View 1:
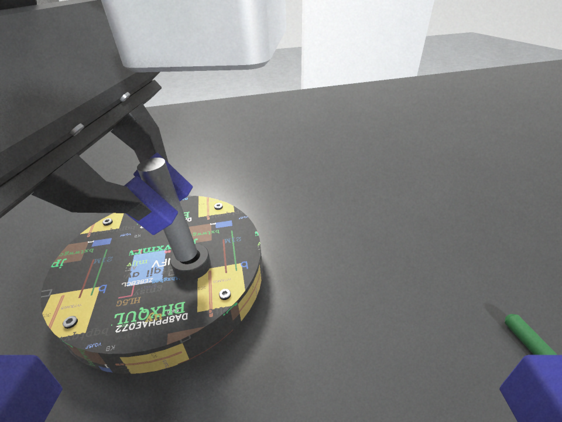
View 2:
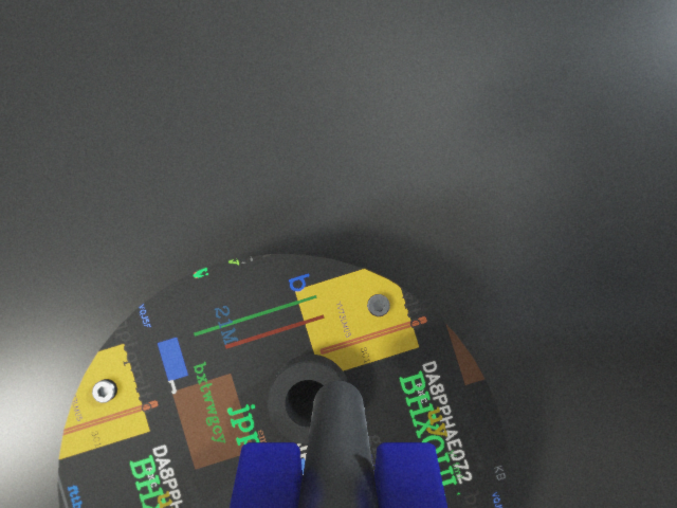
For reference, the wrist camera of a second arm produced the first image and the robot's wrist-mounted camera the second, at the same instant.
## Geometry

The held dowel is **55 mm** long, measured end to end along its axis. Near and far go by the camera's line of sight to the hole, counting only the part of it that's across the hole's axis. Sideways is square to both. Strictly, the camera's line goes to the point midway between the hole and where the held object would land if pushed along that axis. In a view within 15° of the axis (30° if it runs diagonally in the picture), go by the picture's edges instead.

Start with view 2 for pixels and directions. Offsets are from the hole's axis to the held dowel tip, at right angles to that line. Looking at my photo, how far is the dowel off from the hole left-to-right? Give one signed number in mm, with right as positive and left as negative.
+7.5 mm
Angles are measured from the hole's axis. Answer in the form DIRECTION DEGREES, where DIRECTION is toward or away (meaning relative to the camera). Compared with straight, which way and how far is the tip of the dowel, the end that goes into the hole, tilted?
toward 4
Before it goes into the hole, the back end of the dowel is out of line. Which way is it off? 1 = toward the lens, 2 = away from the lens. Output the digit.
2
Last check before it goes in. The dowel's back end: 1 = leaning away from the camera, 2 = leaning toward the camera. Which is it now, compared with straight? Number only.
1
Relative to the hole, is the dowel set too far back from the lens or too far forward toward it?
Too far forward toward the lens, 4.3 mm.
